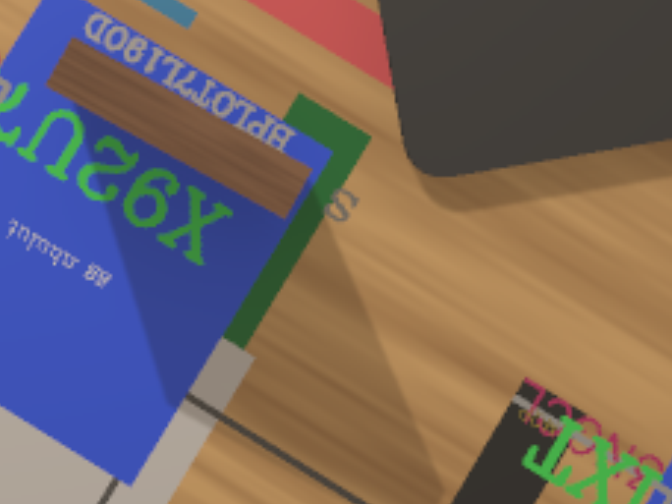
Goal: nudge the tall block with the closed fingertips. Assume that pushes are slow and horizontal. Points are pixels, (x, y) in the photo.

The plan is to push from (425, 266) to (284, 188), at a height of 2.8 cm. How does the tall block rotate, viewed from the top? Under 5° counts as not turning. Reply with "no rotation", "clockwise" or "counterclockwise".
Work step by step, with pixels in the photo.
In the photo, it goes mostly left.
The center of mass is at (184, 132).
The push's line passes through the center of mass.
Pushing left, through the center of mass, slides it with almost no turn.
Answer: no rotation
